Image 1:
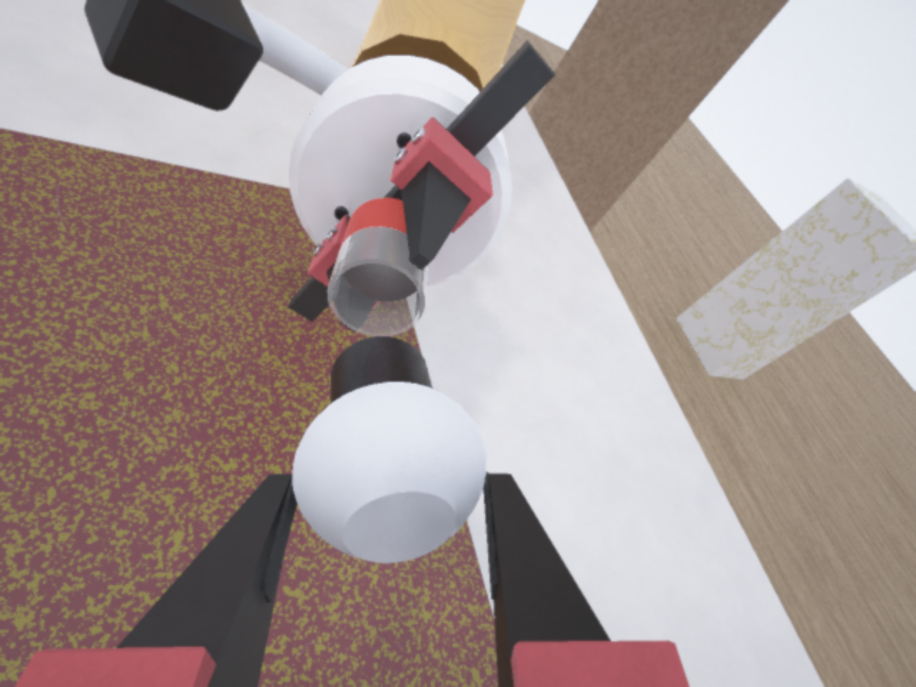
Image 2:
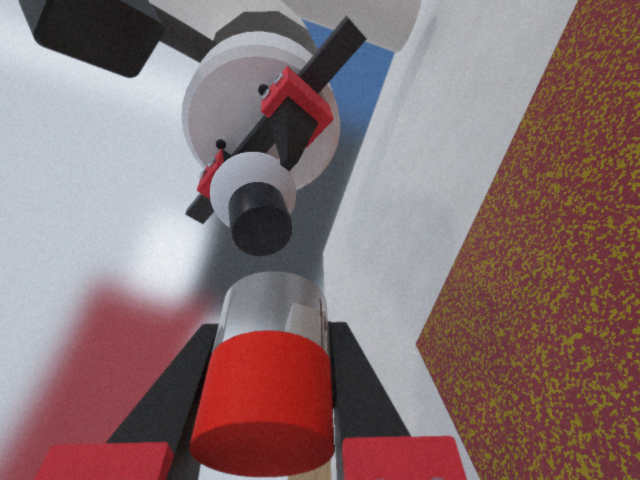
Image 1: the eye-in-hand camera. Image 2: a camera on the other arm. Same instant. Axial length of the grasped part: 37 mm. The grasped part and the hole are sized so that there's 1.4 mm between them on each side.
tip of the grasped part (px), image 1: (379,373)
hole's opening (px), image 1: (376,300)
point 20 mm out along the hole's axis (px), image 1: (366,354)
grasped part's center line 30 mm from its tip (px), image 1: (395,491)
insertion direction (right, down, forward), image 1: [0.00, -0.67, 0.74]
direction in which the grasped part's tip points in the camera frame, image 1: [-0.21, -0.57, 0.80]
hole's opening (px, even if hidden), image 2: (276,307)
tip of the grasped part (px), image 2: (262,232)
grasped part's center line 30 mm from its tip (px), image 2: (253,189)
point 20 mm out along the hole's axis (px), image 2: (281,253)
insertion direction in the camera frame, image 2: [0.03, 0.63, -0.77]
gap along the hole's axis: 30.2 mm
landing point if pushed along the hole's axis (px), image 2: (250,309)
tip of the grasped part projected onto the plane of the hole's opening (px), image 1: (393,286)

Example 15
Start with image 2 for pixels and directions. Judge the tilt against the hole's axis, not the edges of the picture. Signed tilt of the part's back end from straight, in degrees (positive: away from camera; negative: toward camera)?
+6°

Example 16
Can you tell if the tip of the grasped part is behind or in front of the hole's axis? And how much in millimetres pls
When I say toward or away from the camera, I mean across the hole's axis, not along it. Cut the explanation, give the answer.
behind, 1.4 mm

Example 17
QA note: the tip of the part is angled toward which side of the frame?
Right

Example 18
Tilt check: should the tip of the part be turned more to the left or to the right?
left

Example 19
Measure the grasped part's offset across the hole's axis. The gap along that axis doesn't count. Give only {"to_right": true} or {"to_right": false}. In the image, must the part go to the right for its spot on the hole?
{"to_right": true}
